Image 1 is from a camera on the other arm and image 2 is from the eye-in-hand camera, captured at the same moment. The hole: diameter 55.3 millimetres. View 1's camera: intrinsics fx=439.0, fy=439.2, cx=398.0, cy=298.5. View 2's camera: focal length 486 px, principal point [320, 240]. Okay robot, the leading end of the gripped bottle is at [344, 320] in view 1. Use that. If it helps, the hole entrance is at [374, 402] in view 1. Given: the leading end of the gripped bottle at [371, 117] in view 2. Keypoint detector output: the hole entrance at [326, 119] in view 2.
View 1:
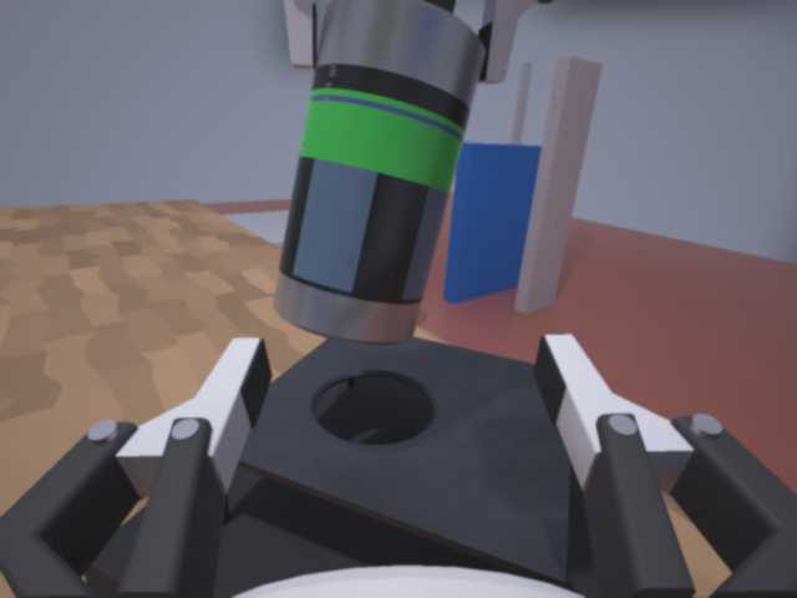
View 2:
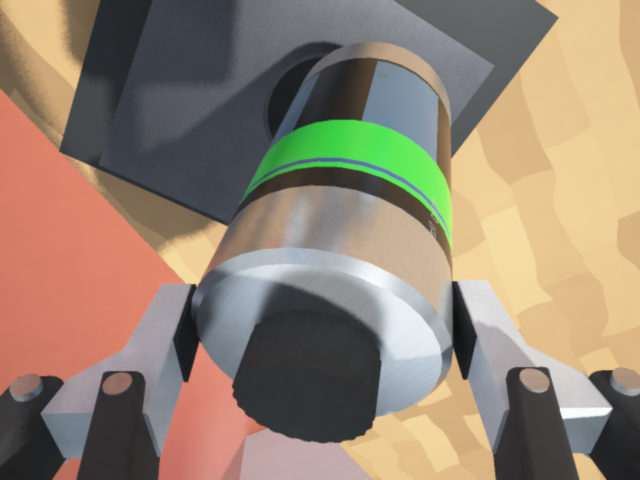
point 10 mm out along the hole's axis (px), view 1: [375, 384]
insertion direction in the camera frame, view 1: [-0.06, 0.93, 0.36]
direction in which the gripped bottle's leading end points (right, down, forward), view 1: [-0.23, 0.95, 0.20]
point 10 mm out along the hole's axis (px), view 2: [327, 127]
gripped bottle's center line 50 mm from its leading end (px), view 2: [351, 200]
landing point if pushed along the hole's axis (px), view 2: [361, 77]
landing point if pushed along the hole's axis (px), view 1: [342, 429]
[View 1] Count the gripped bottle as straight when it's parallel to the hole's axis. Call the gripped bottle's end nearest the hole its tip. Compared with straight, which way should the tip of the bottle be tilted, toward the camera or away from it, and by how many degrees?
Away from the camera, 9°
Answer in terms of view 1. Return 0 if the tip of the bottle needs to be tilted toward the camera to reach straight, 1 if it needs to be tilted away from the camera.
1
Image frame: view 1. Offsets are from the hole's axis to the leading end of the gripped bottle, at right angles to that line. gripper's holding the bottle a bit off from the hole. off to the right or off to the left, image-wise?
to the left
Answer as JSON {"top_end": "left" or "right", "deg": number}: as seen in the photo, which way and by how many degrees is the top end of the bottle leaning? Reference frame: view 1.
{"top_end": "right", "deg": 10}
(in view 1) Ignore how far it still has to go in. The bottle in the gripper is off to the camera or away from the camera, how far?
To the camera, 20.1 mm.
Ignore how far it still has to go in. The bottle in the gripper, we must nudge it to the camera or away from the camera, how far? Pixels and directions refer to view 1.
Away from the camera, 20.1 mm.
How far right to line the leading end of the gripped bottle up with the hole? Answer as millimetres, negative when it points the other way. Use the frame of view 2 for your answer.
-18.1
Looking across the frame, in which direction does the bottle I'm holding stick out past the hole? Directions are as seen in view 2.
To the right.
